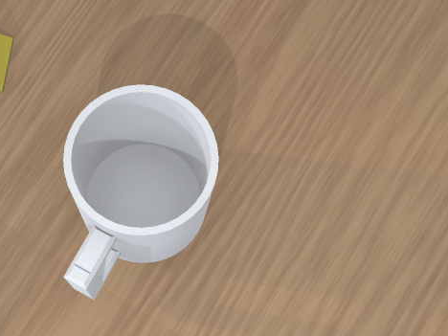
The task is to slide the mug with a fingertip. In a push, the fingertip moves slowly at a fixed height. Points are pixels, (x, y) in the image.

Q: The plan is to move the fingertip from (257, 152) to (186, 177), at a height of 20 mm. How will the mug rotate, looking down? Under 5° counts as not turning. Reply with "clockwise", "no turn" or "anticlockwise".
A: no turn
